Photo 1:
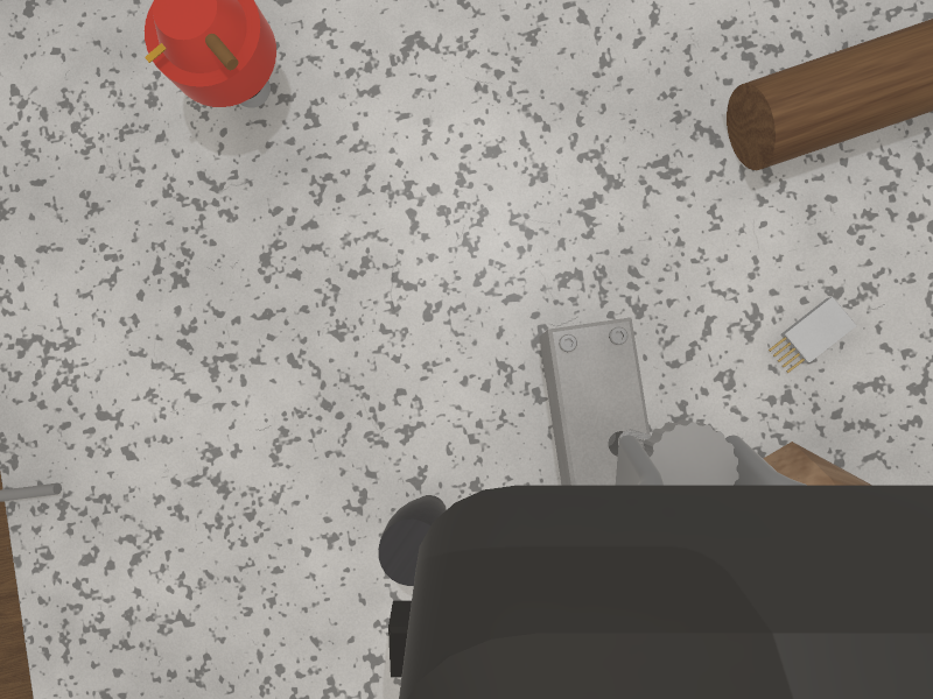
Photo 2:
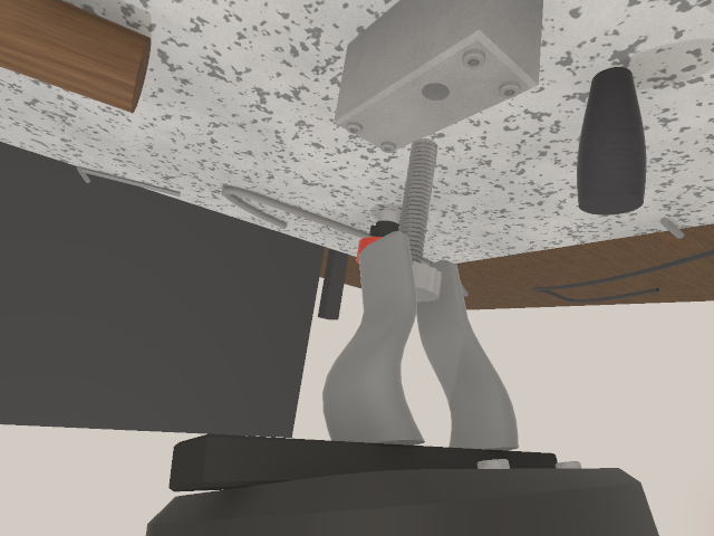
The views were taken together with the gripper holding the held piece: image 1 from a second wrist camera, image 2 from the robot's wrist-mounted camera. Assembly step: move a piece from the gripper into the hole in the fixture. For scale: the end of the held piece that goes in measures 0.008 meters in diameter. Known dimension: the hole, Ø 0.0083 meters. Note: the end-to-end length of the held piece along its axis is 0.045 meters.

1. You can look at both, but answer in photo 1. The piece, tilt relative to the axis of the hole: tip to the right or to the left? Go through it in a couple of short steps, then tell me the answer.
Tip at [631, 442]
30 mm back along its center line: [668, 457]
If it were straight, that would be at [662, 456]
The difference has a component of 5.7 px to the right
At about 4.3 px/mm, that's 5.7 / 4.3 = 1.3 mm
Its tail end leans asin(1.3 / 30) = 2° that way, so its tip points to the left
Final answer: Left
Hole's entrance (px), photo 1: [621, 444]
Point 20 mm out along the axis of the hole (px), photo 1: [637, 452]
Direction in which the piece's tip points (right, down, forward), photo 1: [0.00, 0.05, 1.00]
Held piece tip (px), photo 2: [424, 145]
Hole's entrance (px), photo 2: [435, 92]
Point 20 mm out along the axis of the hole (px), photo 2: [428, 152]
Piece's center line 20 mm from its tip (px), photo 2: [415, 207]
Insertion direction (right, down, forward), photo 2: [0.15, -0.96, 0.23]
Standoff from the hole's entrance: 16.6 mm
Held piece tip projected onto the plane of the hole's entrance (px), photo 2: [430, 96]
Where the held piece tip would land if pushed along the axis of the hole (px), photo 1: [618, 436]
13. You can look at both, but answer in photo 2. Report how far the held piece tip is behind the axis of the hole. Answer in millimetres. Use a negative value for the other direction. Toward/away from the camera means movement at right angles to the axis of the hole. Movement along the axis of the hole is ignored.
2.2
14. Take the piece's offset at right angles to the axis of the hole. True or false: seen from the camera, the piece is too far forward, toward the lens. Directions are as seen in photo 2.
False
